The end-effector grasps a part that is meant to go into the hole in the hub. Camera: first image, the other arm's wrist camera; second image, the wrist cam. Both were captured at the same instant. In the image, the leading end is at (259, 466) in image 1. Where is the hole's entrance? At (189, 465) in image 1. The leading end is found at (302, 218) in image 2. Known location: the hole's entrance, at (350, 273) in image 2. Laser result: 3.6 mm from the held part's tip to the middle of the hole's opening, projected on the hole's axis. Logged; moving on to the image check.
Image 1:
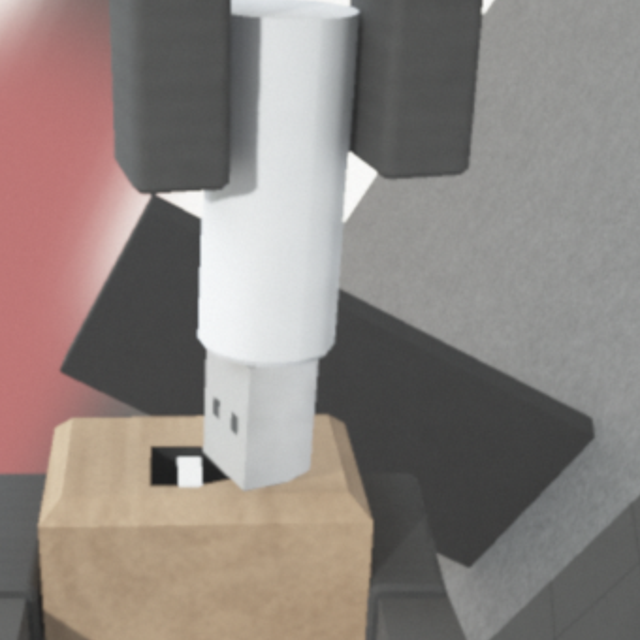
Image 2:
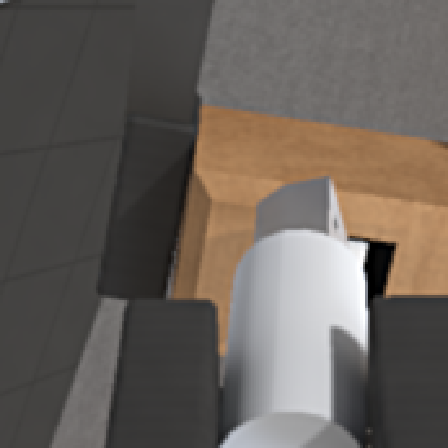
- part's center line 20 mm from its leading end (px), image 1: (270, 253)
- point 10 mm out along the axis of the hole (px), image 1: (189, 370)
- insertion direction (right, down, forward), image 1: [0.00, 0.90, 0.44]
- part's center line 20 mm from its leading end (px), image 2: (297, 332)
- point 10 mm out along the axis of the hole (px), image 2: (354, 328)
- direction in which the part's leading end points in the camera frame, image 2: [0.06, -0.49, 0.87]
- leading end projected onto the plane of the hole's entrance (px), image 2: (301, 200)
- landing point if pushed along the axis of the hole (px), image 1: (258, 501)

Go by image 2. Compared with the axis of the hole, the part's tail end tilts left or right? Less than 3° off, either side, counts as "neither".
neither

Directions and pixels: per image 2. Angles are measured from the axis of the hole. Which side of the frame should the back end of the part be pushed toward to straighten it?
Right

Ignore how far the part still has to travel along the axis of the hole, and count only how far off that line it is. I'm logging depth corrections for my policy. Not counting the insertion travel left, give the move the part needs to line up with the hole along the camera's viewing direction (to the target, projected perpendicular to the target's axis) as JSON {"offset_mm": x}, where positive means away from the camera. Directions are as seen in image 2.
{"offset_mm": 8.4}

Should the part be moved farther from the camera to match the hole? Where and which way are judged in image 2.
Yes

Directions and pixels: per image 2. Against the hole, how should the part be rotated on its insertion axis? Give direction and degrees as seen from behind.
Clockwise 24°

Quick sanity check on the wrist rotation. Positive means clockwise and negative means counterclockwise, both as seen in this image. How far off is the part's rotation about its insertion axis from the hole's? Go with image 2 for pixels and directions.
-24°

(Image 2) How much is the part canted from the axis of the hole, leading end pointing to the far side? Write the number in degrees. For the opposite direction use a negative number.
0

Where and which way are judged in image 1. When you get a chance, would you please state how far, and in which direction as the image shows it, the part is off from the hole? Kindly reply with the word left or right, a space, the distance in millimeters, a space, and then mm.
right 6.5 mm
